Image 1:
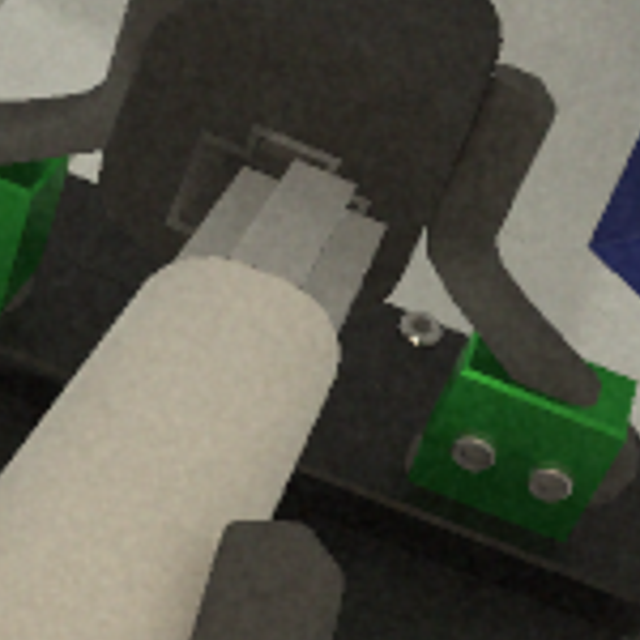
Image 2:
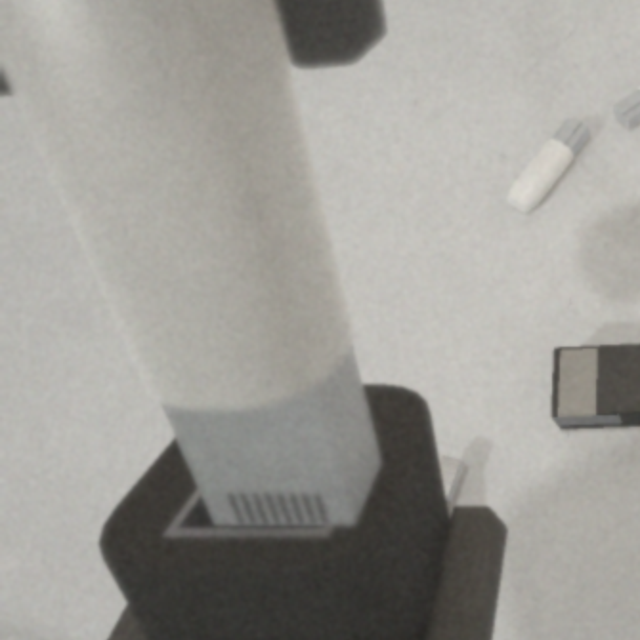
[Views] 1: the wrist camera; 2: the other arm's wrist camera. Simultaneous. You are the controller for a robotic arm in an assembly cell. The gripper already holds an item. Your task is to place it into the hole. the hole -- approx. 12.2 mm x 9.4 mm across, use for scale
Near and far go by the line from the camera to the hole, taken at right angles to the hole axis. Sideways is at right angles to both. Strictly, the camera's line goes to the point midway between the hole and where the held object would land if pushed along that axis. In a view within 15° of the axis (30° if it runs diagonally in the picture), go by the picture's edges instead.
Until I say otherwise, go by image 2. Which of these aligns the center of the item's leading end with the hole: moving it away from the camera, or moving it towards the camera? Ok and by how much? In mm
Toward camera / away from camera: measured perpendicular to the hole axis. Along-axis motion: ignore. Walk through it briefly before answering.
Image 2: tip at (303, 493), hole at (271, 493)
Image 1: tip at (301, 229), hole at (267, 212)
Let g be the gap along the axis, d the offset away from image 2's camera, and s the offset to the right in image 2
s ≈ 2.2 mm
In image 2 it looks -1.1 mm out along the axis: 0.74 g + 0.67 d - 0.01 s = -1.1
In image 1 it looks -0.2 mm out along the axis: 0.52 g - 0.59 d - 0.62 s = -0.2
Solving: g = 0.2 mm, d = -1.8 mm
Final answer: Away, 1.8 mm
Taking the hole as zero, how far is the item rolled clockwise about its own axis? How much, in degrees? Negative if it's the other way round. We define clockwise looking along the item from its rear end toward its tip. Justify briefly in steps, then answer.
Across its tip, its midline runs from (236, 493) to (369, 493)
Matched to the hole, that would run from (236, 493) to (369, 493)
So it's rolled about 0°
Final answer: 0
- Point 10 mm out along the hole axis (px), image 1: (223, 278)
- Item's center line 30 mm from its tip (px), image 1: (147, 489)
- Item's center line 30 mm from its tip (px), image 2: (197, 179)
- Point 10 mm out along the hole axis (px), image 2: (240, 406)
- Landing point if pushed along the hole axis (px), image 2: (303, 495)
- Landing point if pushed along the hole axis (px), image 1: (302, 228)
